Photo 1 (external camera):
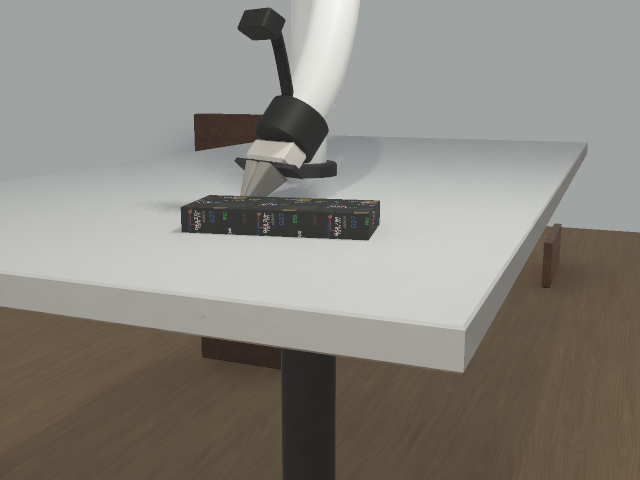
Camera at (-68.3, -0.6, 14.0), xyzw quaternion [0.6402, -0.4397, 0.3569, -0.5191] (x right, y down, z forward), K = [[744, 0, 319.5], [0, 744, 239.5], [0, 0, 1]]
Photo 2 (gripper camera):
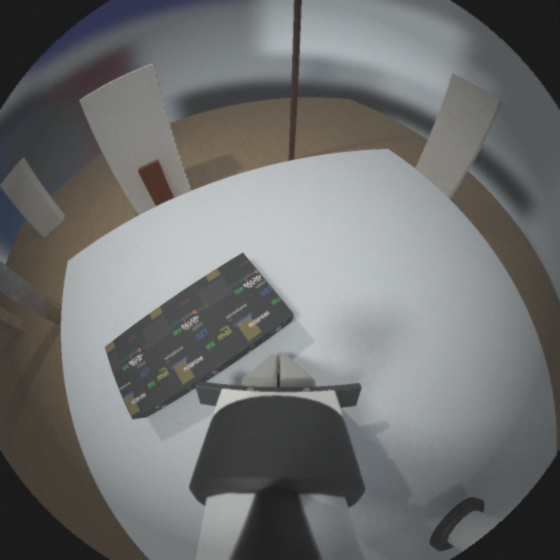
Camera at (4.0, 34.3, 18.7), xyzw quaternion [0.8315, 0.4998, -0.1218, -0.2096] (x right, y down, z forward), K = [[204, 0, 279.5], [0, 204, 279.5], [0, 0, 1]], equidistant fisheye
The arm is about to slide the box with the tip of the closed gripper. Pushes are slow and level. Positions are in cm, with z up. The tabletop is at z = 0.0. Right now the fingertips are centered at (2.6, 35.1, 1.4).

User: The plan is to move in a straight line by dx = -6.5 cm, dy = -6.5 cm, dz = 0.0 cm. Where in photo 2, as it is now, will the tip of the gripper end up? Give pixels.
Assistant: (184, 326)

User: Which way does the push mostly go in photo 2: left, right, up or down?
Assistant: left

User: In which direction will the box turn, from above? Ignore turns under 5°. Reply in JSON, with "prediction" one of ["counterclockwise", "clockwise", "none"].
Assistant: {"prediction": "counterclockwise"}

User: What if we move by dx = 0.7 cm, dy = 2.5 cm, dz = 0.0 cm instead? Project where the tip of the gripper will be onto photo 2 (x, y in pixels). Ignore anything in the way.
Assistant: (308, 353)

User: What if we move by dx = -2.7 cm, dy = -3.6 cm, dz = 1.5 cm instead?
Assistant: (222, 348)
